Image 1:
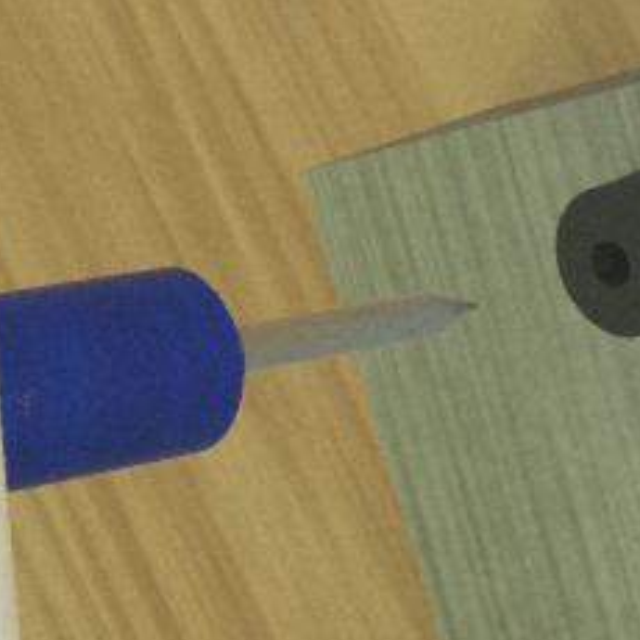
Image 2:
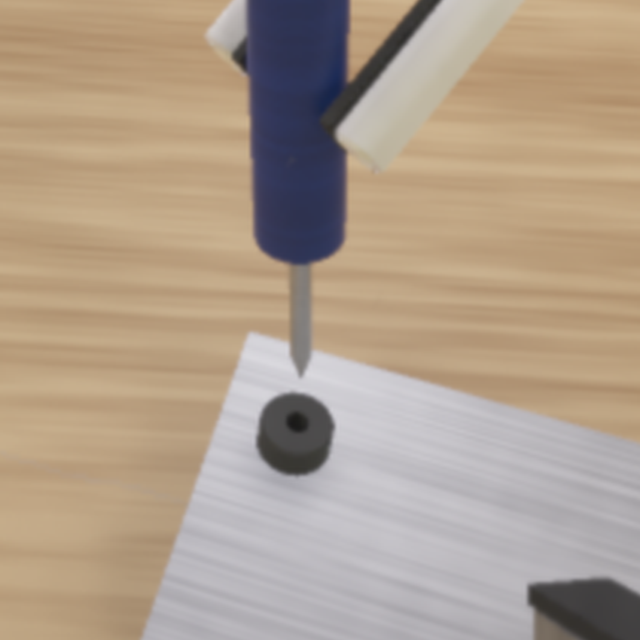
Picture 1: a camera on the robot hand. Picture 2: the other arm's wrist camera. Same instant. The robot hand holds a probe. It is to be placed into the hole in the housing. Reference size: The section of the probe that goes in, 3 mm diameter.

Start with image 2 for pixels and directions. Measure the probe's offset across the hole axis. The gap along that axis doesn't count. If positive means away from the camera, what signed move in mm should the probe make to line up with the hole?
+0.9 mm

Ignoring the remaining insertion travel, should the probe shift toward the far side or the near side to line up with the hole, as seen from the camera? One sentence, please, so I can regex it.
It should shift toward the far side.

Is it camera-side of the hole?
Yes.

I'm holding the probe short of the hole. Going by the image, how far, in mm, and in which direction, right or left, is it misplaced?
0.6 mm, left

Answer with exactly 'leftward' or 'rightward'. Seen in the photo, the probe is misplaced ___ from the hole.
leftward

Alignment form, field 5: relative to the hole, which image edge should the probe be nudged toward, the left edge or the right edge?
Right edge

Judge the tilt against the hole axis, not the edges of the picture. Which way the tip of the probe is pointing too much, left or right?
It points too much to the right.

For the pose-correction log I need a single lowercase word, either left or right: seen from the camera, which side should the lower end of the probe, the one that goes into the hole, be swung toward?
left

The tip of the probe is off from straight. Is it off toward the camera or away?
toward
